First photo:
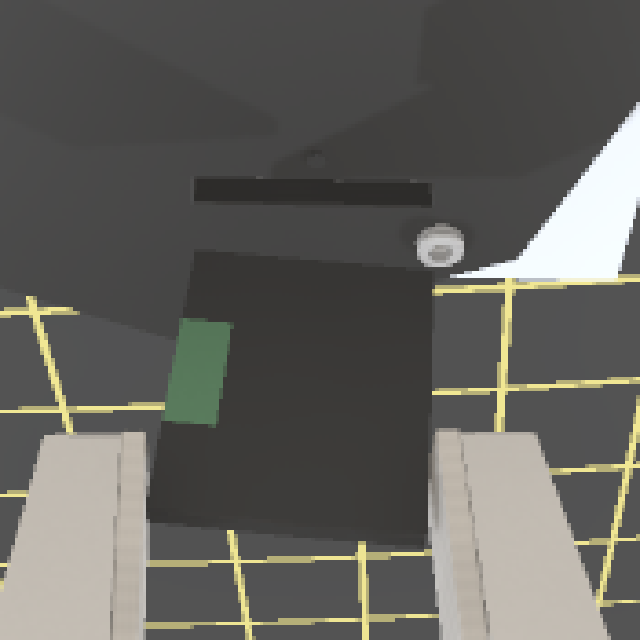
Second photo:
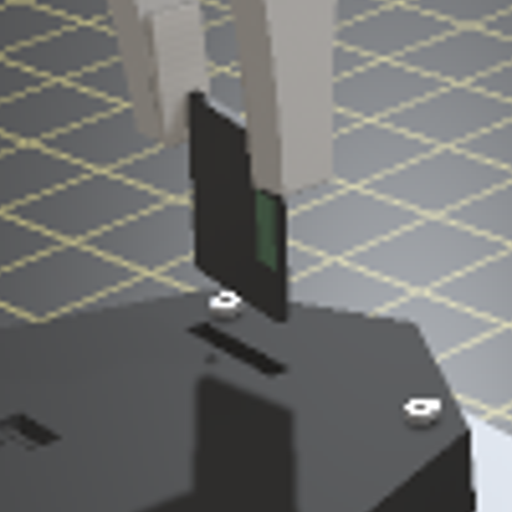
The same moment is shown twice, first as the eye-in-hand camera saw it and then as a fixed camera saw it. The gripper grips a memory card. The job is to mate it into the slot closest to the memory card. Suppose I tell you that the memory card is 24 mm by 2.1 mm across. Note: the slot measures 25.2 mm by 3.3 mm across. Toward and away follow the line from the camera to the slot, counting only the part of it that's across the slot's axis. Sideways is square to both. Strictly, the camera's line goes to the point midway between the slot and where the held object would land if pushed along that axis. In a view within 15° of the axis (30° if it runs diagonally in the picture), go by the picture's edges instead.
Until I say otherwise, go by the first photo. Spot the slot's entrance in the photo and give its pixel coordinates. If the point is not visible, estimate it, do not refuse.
[314, 192]

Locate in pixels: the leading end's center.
[313, 266]

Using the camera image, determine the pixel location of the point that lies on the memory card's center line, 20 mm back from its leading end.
[297, 421]

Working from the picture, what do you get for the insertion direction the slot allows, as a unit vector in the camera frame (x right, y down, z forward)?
[0.03, -0.68, 0.73]

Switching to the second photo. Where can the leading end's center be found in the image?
[242, 294]

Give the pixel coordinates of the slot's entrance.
[237, 348]

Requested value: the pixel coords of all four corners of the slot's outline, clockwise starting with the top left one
[185, 329], [203, 322], [289, 369], [271, 376]

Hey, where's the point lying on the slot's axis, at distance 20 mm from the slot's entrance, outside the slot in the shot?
[225, 235]

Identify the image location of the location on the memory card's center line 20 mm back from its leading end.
[237, 184]

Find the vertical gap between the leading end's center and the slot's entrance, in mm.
9.1

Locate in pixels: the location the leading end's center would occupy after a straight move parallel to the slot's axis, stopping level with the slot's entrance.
[247, 345]

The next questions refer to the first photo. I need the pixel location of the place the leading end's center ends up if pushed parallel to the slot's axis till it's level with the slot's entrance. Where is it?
[312, 205]

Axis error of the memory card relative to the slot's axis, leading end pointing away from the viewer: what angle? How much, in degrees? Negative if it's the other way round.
1

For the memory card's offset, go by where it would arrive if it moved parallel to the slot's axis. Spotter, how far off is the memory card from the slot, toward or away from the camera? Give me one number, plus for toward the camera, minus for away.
-1.7 mm

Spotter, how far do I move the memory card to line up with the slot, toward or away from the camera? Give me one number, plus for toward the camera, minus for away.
+1.7 mm

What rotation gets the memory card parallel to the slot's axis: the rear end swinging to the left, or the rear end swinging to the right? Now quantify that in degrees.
5 degrees right

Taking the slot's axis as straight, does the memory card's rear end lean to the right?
No

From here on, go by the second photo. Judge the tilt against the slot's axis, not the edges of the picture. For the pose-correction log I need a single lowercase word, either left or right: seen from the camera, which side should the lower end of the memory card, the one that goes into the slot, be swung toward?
right

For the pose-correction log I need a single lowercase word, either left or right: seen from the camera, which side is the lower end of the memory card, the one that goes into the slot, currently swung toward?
left
